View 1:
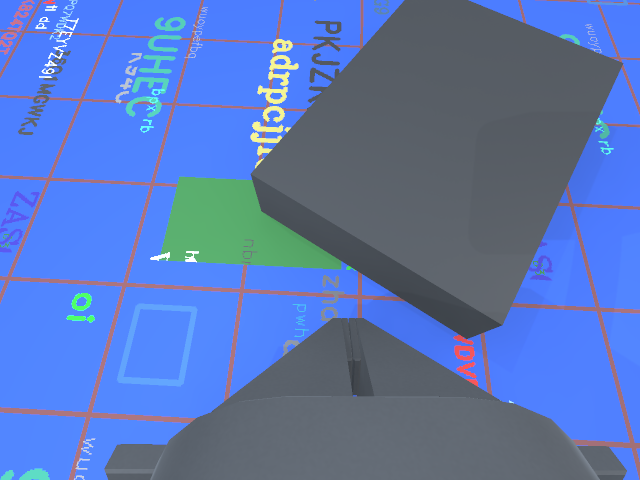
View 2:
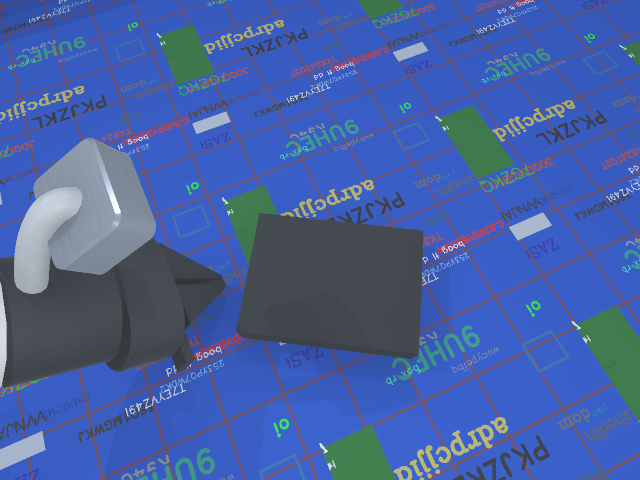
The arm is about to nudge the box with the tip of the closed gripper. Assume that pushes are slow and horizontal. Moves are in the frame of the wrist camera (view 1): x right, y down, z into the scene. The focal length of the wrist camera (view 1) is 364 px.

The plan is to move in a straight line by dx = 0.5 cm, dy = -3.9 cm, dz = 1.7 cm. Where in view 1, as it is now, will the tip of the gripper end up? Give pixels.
(357, 218)

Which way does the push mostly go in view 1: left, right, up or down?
up

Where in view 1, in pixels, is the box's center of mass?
(441, 137)

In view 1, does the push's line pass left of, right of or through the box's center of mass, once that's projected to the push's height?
Left of it

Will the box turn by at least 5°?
Yes

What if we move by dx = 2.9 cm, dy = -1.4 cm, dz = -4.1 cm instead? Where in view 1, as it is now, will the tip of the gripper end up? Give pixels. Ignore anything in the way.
(497, 318)

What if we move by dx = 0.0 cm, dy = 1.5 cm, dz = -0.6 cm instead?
(348, 389)
